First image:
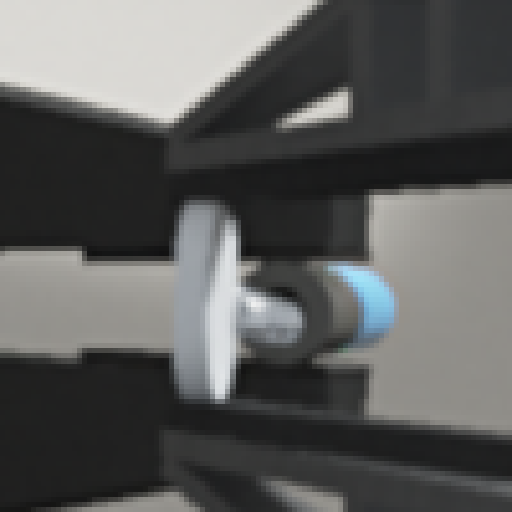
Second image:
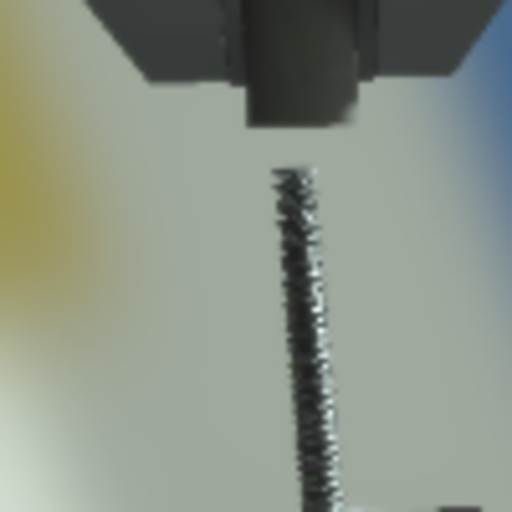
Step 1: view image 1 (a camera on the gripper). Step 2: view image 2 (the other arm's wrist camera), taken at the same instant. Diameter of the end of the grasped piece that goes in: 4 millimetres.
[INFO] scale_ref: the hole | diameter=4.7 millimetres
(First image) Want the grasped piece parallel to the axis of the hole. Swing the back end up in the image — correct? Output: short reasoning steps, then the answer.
Tip at (281, 322)
30 mm back along its center line: (219, 305)
If it were straight, that would be at (217, 326)
The difference has a component of 21.0 px up in the image
At about 13.07 px/mm, that's 21.0 / 13.07 = 1.6 mm
Its back end leans asin(1.6 / 30) = 3° that way, so its tip points down in the image
So: No
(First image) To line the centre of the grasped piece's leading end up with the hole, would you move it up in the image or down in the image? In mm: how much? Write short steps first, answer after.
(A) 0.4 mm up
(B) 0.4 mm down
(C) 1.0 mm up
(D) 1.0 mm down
Tip at (281, 322), hole at (280, 312)
Gap along the axis ≈ 3.5 mm
Pushed straight in, it lands at (287, 322)
Its miss has a component of 10.3 px down in the image
Scale that way ≈ 10.78 px/mm
Offset = 10.3 / 10.78 = 1.0 mm
So: C
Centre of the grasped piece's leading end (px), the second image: (293, 167)
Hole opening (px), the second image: (303, 126)
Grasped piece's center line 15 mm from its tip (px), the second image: (308, 342)
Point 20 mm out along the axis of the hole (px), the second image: (310, 361)
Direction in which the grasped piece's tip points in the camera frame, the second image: [-0.08, -0.99, -0.11]
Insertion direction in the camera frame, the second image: [-0.03, -0.99, -0.10]
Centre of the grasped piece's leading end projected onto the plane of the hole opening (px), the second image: (292, 126)
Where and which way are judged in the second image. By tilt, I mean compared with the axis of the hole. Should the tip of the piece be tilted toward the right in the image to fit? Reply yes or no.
yes
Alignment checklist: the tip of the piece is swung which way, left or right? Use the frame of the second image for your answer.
left
